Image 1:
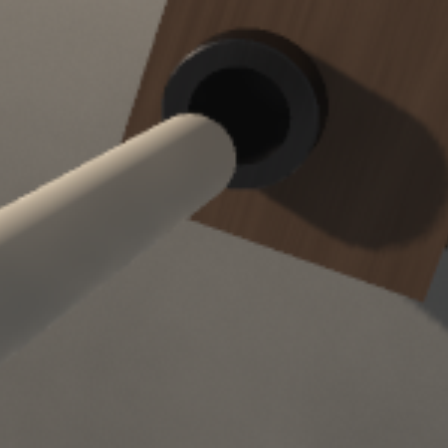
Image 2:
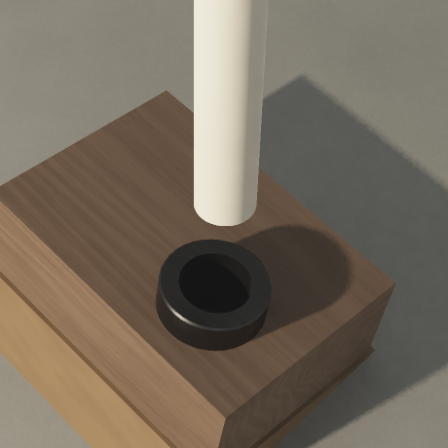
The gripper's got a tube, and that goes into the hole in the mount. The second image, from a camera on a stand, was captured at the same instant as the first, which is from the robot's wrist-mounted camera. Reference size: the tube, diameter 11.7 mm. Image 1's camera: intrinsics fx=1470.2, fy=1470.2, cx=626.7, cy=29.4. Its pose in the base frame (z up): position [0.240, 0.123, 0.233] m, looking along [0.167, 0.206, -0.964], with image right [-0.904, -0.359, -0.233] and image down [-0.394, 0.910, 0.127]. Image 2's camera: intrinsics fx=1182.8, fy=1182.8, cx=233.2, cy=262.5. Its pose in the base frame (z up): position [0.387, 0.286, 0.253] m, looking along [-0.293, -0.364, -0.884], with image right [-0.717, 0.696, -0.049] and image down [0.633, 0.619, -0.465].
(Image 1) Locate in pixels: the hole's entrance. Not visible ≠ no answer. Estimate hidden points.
[239, 116]

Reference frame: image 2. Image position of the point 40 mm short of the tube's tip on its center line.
[230, 29]

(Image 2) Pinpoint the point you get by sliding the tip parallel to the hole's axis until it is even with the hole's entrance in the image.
[210, 280]

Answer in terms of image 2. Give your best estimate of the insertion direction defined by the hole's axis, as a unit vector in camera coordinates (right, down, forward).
[-0.13, 0.61, 0.78]

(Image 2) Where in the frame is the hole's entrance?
[215, 282]

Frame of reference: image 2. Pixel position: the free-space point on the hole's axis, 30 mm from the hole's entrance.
[235, 184]

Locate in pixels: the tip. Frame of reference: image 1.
[190, 158]

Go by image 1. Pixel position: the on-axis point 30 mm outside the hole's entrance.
[178, 182]

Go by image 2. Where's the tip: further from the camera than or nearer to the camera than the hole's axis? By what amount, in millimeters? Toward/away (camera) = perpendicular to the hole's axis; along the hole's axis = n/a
Further, 0.3 mm

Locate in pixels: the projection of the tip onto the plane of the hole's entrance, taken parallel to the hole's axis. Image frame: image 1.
[238, 107]

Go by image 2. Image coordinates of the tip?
[225, 203]

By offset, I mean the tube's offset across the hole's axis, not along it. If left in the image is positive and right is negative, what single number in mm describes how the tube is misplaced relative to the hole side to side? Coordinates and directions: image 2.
+1.2 mm

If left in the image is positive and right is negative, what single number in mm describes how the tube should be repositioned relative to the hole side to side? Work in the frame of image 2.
-1.2 mm

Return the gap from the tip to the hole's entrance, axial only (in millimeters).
24.0 mm

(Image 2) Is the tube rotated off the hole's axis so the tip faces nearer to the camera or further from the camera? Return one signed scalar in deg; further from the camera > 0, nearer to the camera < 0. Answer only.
-2

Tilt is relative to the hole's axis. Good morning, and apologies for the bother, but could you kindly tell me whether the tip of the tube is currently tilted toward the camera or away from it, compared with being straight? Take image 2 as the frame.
Toward
